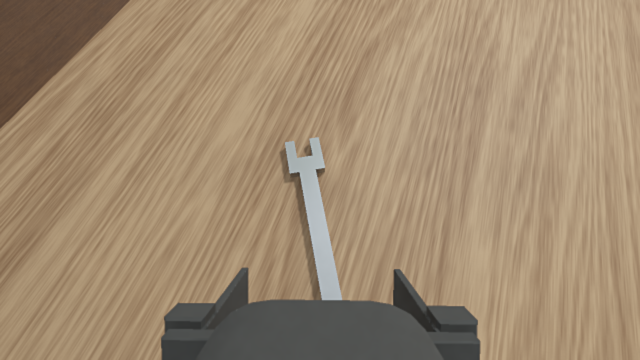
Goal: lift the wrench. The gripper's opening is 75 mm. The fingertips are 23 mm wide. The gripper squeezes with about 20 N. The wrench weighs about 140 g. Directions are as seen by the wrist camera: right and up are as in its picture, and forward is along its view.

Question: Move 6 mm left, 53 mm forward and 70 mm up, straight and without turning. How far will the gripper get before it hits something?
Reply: All the way

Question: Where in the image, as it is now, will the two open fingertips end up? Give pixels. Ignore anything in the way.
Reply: [257, 160] and [365, 160]
